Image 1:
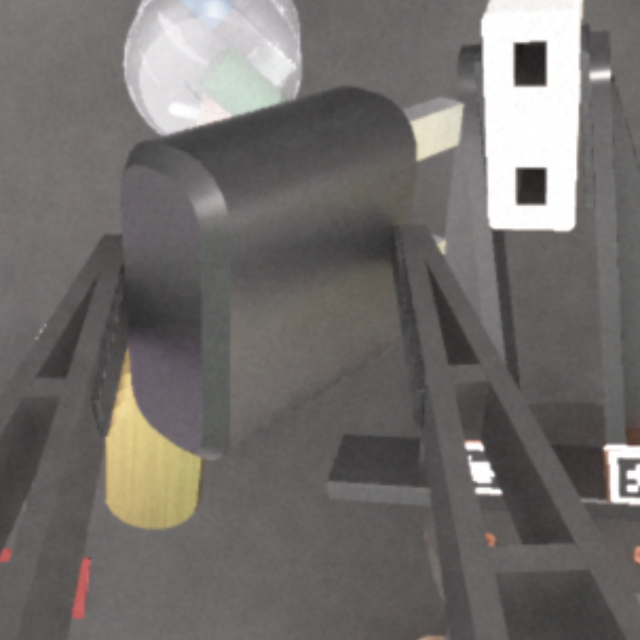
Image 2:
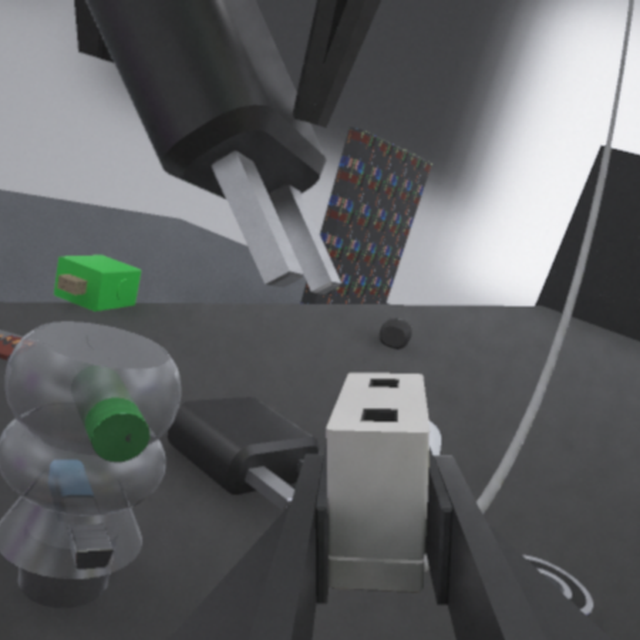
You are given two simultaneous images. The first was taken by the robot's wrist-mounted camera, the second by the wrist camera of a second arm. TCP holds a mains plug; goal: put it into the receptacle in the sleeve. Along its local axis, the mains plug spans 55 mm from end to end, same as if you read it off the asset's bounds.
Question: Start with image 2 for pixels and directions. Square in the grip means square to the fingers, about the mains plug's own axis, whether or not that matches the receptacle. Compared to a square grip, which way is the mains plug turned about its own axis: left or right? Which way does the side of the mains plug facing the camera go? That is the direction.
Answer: Left
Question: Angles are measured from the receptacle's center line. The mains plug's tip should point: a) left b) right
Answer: a
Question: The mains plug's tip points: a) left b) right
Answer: b
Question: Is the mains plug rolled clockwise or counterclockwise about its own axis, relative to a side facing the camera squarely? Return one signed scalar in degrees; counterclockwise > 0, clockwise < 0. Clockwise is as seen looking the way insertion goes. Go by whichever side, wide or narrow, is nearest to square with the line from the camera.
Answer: -14
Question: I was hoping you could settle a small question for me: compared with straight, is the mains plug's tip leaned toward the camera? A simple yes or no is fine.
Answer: Yes
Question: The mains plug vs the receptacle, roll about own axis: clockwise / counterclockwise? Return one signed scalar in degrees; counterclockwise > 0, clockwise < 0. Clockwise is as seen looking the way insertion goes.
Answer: -7
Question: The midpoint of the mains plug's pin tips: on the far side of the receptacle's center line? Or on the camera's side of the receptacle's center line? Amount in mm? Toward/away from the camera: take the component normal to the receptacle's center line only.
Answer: 0.5 mm to the camera's side
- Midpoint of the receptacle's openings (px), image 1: [530, 128]
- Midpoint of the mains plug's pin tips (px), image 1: [443, 188]
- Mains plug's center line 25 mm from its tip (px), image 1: [336, 237]
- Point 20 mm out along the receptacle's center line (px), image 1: [521, 185]
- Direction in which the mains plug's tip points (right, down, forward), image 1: [0.68, -0.31, 0.67]
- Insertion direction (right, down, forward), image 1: [0.27, -0.53, 0.80]
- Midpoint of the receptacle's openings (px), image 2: [382, 397]
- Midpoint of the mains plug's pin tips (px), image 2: [309, 286]
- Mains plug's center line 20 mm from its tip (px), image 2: [256, 169]
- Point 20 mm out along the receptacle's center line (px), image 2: [384, 274]
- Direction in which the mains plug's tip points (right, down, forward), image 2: [0.41, 0.91, 0.05]
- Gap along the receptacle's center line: 18.3 mm
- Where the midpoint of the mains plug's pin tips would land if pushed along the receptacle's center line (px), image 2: [310, 398]
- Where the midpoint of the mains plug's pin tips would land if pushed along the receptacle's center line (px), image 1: [459, 137]
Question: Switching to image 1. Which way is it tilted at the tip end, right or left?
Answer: right
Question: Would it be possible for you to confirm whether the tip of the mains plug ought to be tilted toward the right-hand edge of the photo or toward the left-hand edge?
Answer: It ought to be tilted toward the left-hand edge.
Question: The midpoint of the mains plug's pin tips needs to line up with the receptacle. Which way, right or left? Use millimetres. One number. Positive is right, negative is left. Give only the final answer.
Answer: +11.1
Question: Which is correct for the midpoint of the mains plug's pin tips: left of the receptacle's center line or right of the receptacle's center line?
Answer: Left
